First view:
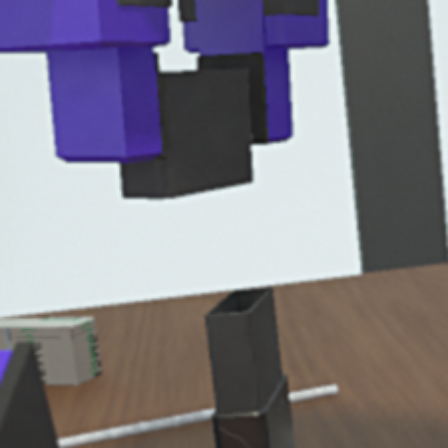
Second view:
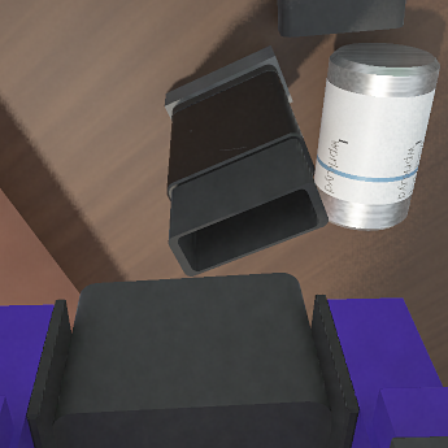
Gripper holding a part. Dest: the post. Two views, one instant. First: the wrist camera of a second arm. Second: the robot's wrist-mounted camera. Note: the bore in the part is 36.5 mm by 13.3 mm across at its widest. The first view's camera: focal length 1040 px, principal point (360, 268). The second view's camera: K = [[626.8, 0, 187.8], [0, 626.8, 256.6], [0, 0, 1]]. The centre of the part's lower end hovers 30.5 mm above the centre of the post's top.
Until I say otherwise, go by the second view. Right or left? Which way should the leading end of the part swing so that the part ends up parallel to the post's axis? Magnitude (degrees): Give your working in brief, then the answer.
Leading end at (190, 310)
20 mm back along its center line: (192, 396)
If it were straight, that would be at (190, 391)
The difference has a component of 1.2 px right
At about 6.55 px/mm, that's 1.2 / 6.55 = 0.2 mm
Its tail end leans asin(0.2 / 20) = 1° that way, so its leading end points left
Final answer: 1 deg right

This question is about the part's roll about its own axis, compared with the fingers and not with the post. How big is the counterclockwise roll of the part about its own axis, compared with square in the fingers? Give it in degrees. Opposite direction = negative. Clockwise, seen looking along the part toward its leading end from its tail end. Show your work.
Across its leading end, its midline runs from (83, 316) to (298, 304)
Square in the fingers, that would run from (83, 312) to (298, 308)
So it's rolled about 3° counterclockwise
Final answer: 3

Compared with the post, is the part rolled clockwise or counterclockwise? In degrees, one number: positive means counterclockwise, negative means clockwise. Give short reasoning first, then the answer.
Across its leading end, its midline runs from (83, 316) to (298, 304)
Matched to the post, that would run from (96, 344) to (292, 274)
So it's rolled about 21° clockwise
Final answer: -21

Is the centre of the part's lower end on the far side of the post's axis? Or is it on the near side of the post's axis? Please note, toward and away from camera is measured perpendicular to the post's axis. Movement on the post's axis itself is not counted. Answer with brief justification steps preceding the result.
The second view: leading end at (190, 310), post at (247, 231)
The first view: leading end at (191, 190), post at (240, 300)
Let g be the gap along the axis, d the offset away from the second view's camera, and s the offset to the right in the second view
s ≈ -12.3 mm
In the second view it looks 12.4 mm out along the axis: 0.51 g + 0.86 d + 0.07 s = 12.4
In the first view it looks 28.4 mm out along the axis: 0.98 g - 0.1 d + 0.15 s = 28.4
Solving: g = 30.6 mm, d = -2.7 mm
Final answer: Near side

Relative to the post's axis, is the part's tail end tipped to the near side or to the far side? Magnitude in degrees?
3 deg to the far side
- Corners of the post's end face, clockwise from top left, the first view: (202, 316), (233, 289), (274, 286), (248, 313)
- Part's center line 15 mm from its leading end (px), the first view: (186, 128)
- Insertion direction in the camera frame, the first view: [0.10, 0.98, 0.16]
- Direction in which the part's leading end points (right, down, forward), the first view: [0.04, 0.98, 0.18]
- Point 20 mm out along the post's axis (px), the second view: (255, 283)
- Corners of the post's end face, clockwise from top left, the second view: (165, 239), (313, 180), (330, 223), (187, 278)
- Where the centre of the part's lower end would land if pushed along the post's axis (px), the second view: (191, 226)
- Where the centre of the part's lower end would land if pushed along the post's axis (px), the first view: (205, 311)

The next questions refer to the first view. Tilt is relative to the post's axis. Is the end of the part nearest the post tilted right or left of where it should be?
left

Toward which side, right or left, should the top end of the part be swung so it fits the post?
left
